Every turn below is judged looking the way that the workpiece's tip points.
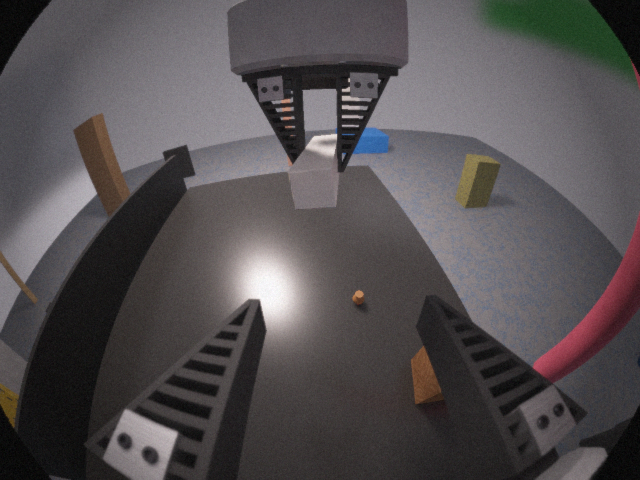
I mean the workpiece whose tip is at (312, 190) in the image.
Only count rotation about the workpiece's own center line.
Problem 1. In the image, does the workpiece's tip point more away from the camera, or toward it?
toward

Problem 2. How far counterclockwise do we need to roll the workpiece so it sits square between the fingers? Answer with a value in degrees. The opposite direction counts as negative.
6
